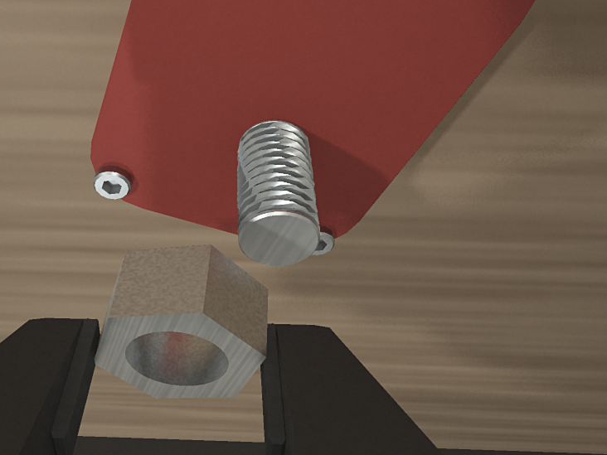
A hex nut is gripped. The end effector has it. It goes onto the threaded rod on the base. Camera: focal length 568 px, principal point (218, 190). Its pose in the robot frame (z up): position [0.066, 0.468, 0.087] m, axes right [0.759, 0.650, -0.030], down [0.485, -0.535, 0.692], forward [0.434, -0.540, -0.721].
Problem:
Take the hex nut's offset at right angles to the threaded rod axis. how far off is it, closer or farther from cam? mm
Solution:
farther, 3 mm
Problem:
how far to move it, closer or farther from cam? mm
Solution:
closer, 3 mm
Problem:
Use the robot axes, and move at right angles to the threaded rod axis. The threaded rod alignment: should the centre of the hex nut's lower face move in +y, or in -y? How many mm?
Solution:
+y, 10 mm
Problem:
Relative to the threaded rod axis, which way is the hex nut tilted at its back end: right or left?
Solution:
Left
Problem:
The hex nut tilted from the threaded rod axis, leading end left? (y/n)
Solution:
No
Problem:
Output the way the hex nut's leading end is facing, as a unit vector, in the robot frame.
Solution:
[0.04, 0.03, -1.00]
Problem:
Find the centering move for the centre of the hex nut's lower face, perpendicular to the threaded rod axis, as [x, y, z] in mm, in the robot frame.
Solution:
[7.6, 10.4, 0.0]
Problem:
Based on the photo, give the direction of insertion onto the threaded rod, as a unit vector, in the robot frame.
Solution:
[0.00, 0.00, -1.00]
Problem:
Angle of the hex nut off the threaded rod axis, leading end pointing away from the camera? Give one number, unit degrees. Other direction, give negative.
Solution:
0
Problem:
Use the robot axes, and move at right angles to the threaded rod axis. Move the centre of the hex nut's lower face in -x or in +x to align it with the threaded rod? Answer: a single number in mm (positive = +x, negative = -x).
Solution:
8
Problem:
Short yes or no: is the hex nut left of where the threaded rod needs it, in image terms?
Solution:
Yes
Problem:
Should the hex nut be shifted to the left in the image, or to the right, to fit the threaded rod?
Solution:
It should be shifted to the right.
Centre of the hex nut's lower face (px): (187, 292)
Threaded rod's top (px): (278, 241)
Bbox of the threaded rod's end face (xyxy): [238, 213, 320, 267]
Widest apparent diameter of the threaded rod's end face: 82 px
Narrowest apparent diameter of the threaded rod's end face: 54 px
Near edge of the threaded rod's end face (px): (281, 213)
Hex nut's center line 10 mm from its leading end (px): (176, 358)
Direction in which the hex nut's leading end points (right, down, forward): [0.08, -0.69, 0.72]
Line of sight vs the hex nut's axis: 54°
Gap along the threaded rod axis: 7 mm
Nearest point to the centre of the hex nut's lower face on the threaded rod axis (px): (281, 281)
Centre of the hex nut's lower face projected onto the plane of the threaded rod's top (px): (190, 253)
